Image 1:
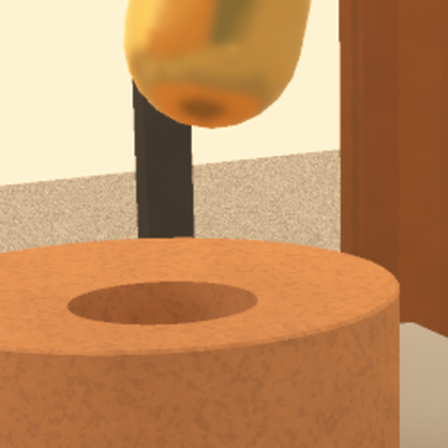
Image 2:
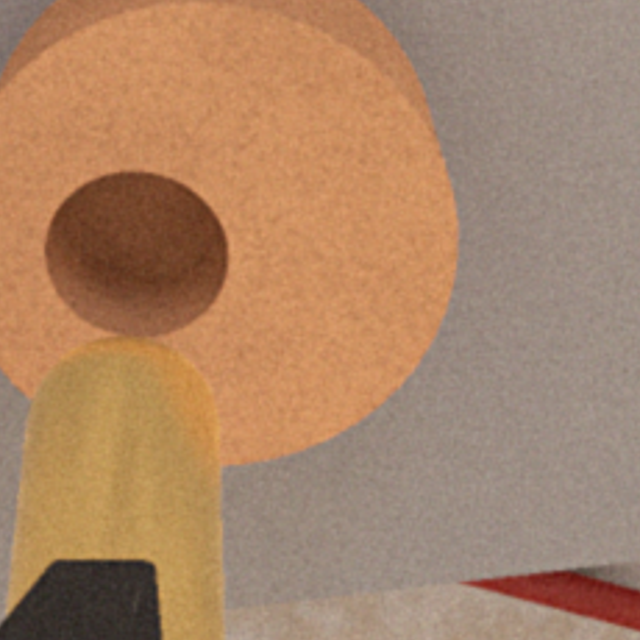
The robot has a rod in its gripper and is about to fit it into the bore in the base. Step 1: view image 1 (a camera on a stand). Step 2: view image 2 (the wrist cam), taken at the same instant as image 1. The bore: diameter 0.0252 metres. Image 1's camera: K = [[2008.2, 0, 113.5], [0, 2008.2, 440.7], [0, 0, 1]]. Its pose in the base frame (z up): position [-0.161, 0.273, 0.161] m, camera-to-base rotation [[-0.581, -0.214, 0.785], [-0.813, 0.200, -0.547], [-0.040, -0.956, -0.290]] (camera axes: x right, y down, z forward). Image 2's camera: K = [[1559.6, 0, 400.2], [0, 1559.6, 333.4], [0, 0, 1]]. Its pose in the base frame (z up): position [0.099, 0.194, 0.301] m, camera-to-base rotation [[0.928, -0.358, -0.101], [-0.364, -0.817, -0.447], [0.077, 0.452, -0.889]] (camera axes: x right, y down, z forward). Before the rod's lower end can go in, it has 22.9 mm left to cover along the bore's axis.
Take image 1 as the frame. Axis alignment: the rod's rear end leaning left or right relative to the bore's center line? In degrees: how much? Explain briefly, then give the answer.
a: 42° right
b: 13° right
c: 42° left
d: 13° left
Leading end at (195, 125)
10 mm back along its center line: (210, 47)
If it were straight, that would be at (193, 47)
The difference has a component of 17.4 px right
At about 7.83 px/mm, that's 17.4 / 7.83 = 2.2 mm
Its rear end leans asin(2.2 / 10) = 13° that way, so its leading end points left
=> b
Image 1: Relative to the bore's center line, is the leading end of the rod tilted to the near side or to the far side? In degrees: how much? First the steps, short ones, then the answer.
If it were straight, the rod would be seen about 82° from end-on
It's seen about 88° from end-on
Its rear end leans 88 - 82 = 6° to the far side, so its leading end points to the near side
=> 6° to the near side
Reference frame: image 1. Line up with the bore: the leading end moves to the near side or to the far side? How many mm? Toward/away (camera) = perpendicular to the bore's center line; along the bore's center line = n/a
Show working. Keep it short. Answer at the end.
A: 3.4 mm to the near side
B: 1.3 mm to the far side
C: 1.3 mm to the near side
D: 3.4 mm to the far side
Image 1: leading end at (195, 125), bore at (162, 302)
Image 2: leading end at (126, 367), bore at (137, 256)
Let g be the gap along the axis, d the offset away from image 1's camera, and s the offset to the right in image 1
s ≈ 5.0 mm
In image 1 it looks 22.6 mm out along the axis: 0.97 g + 0.22 d = 22.6
In image 2 it looks 1.1 mm across the axis (right is positive): 1.0 d - 0.04 s = 1.1
Solving: g = 23.0 mm, d = 1.3 mm
=> C
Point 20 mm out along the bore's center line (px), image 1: (157, 150)
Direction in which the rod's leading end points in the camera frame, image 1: [-0.18, 0.96, 0.20]
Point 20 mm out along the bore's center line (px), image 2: (125, 320)
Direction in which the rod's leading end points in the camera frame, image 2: [-0.11, -0.65, 0.75]
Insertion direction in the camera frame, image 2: [-0.08, -0.45, 0.89]
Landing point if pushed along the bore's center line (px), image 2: (139, 290)
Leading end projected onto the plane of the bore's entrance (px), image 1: (200, 298)
